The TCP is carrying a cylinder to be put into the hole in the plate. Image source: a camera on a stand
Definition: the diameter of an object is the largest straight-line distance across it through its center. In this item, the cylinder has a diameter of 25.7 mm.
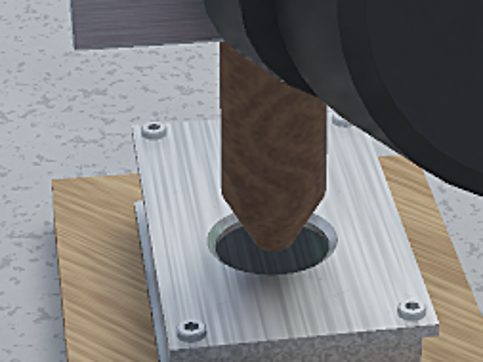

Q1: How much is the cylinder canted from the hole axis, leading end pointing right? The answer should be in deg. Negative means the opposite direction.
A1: 0.0
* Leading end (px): (273, 241)
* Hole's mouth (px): (272, 239)
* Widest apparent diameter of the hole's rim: 115 px
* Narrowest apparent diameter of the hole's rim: 60 px
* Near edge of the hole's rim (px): (272, 270)
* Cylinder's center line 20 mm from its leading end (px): (273, 173)
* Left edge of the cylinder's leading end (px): (255, 241)
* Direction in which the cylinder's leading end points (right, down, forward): [-0.09, 0.87, 0.48]
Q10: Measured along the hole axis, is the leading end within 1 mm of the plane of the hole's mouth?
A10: Yes
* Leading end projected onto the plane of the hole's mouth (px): (273, 242)
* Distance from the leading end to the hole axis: 1 mm
